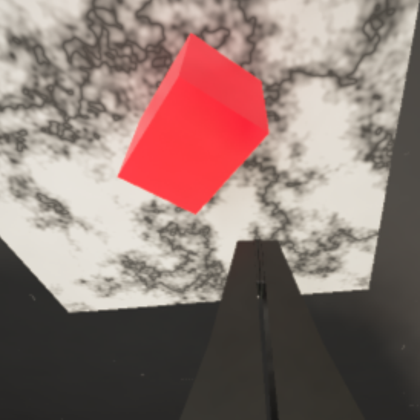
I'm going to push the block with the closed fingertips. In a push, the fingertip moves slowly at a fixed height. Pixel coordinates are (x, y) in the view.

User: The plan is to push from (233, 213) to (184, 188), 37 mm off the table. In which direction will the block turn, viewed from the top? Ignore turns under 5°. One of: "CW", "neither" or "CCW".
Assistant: CW
